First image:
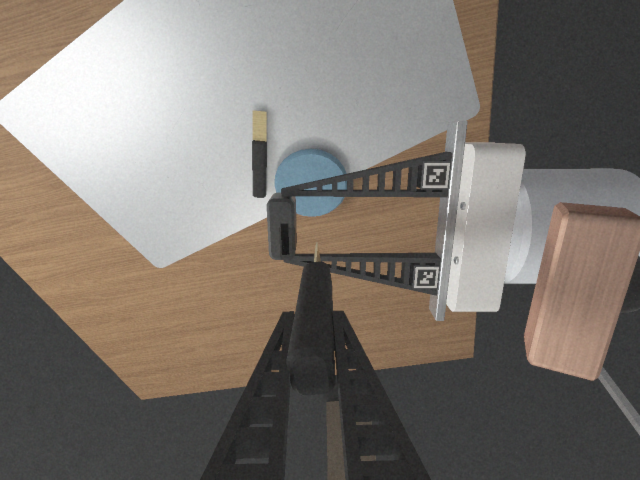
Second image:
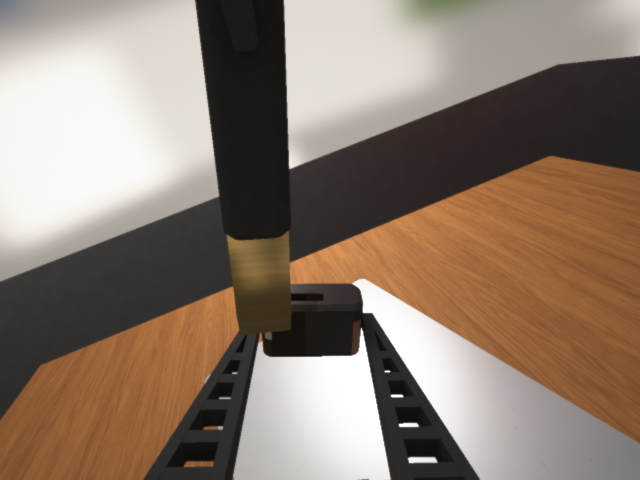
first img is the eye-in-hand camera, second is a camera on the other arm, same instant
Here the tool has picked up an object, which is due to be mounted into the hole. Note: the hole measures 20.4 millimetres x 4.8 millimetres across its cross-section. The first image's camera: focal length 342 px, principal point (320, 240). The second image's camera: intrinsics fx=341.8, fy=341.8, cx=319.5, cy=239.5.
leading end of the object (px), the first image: (319, 254)
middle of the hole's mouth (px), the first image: (285, 239)
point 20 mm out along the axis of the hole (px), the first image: (282, 249)
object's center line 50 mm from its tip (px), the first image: (316, 288)
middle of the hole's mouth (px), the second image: (296, 297)
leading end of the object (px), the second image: (265, 331)
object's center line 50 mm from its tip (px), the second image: (254, 181)
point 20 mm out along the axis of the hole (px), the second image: (295, 251)
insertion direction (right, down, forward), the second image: [-0.01, 0.89, 0.46]
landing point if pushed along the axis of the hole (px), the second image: (266, 337)
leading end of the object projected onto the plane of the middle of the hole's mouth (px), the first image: (319, 252)

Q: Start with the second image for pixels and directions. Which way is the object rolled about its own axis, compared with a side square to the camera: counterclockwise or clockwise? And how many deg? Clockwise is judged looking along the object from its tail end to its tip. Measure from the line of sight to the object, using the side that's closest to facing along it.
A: clockwise, 1°

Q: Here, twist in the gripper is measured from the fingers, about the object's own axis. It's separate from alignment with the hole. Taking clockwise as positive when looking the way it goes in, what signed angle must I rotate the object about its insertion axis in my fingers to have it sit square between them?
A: 9°

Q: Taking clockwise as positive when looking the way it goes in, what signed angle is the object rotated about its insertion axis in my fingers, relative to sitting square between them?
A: -9°

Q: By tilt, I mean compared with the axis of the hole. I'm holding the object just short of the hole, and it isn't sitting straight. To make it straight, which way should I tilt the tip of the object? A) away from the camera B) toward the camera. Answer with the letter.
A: A

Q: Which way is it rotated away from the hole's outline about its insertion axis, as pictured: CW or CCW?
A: CCW

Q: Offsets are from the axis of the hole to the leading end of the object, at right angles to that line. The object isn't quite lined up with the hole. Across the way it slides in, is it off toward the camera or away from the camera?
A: toward

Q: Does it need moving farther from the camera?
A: Yes.
